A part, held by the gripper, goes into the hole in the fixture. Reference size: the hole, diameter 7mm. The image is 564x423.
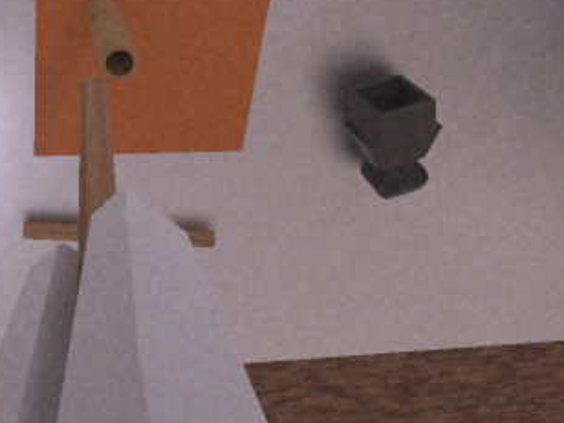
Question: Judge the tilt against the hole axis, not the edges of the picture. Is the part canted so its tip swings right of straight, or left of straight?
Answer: Right
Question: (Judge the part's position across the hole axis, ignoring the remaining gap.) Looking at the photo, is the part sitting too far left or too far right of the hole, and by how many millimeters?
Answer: Too far left, 7 mm
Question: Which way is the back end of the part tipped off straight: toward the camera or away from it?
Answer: The back end is tipped toward the camera.
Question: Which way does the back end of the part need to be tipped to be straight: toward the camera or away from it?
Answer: The back end needs to be tipped away from the camera.
